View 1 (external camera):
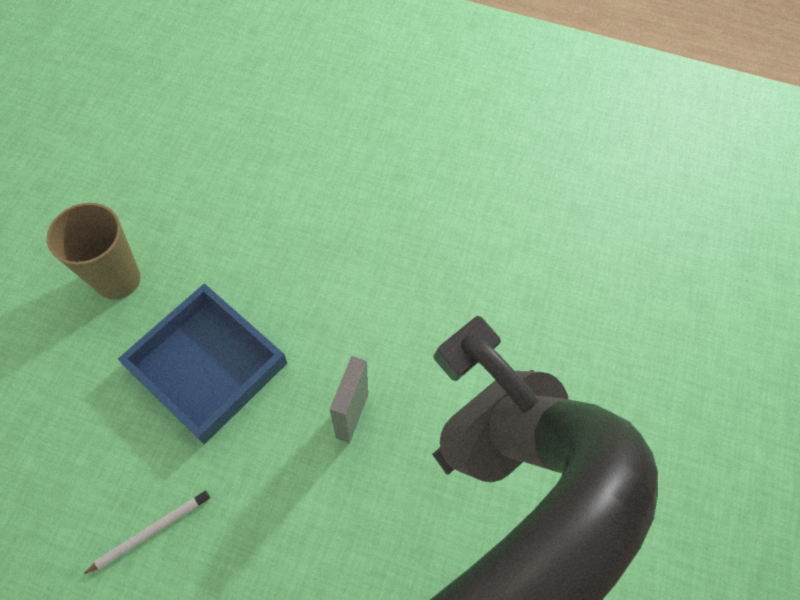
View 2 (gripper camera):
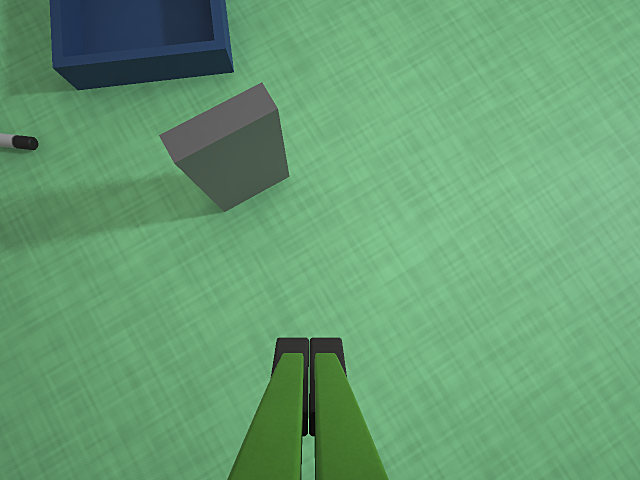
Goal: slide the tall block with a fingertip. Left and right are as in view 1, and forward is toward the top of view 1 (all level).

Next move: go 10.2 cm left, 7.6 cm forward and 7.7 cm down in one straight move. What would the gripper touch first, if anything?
The tall block
